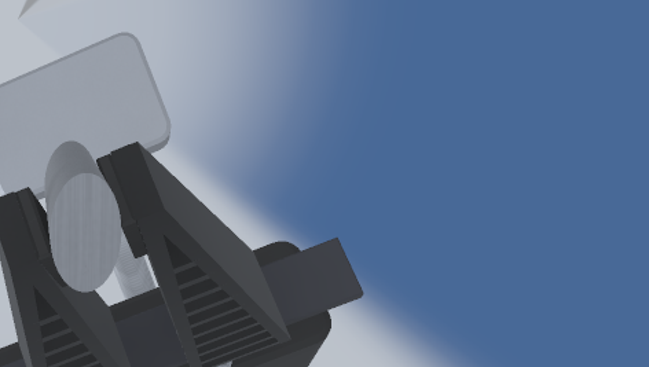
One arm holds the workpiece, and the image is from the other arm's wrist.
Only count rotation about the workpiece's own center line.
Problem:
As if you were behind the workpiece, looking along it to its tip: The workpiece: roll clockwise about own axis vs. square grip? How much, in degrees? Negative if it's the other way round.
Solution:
-22
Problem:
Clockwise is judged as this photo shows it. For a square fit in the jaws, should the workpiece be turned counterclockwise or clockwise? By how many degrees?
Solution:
22° counterclockwise
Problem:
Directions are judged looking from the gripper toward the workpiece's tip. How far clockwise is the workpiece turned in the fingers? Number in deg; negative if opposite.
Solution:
-22
